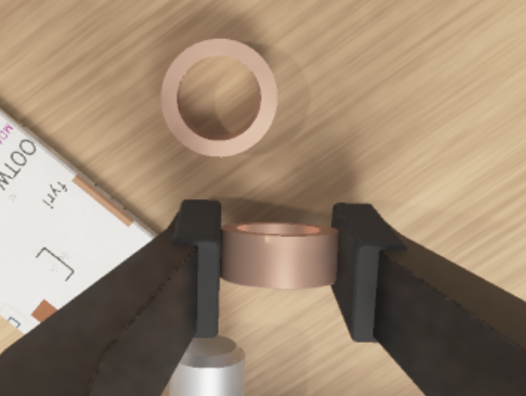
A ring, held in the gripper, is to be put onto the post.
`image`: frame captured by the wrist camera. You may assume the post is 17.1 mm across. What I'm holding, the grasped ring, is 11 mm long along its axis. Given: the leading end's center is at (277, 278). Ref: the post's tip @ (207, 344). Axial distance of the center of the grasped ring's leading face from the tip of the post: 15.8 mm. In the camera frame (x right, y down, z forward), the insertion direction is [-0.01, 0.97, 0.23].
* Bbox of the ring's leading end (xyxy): [219, 268, 336, 289]
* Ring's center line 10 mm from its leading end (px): (278, 232)
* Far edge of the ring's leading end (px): (275, 268)
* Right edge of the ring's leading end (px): (336, 280)
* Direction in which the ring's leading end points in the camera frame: [-0.02, 0.99, 0.12]

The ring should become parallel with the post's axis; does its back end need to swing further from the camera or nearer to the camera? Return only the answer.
Nearer

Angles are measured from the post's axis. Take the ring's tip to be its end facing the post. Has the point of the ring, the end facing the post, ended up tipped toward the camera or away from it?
Toward the camera

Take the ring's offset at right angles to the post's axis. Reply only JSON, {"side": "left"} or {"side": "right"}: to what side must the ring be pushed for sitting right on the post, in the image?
{"side": "left"}
